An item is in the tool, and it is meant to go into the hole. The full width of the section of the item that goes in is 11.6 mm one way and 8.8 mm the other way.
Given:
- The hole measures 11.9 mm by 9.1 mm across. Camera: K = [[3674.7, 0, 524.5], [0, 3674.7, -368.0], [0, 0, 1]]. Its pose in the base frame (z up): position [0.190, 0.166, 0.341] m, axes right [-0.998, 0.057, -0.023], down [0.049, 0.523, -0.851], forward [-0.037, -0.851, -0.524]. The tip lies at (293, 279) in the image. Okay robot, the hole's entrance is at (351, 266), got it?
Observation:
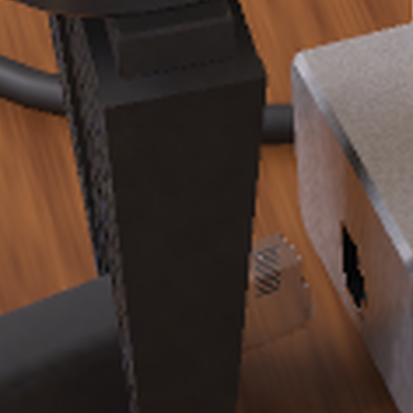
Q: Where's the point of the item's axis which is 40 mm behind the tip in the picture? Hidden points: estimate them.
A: (16, 390)
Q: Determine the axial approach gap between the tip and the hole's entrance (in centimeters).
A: 0.78 cm
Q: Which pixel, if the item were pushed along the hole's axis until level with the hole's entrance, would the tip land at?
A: (349, 264)
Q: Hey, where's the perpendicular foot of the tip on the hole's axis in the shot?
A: (295, 281)
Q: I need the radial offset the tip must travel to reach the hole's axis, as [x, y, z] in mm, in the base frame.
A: [-0.3, 0.8, 0.3]
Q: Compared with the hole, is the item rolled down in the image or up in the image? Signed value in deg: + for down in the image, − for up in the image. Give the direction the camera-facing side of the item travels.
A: 1
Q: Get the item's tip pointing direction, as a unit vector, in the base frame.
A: [-0.89, -0.46, -0.01]
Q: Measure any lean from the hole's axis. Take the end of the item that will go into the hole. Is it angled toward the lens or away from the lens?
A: Away from the lens
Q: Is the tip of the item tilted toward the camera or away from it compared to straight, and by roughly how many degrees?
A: Away from the camera, 7°
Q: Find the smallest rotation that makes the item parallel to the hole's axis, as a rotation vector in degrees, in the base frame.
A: [0, 1, -9]
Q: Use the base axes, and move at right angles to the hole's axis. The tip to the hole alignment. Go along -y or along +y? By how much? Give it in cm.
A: +y, 0.08 cm
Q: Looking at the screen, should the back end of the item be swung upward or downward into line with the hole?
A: upward
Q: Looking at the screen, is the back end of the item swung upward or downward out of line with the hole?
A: downward
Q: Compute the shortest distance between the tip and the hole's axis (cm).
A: 0.09 cm
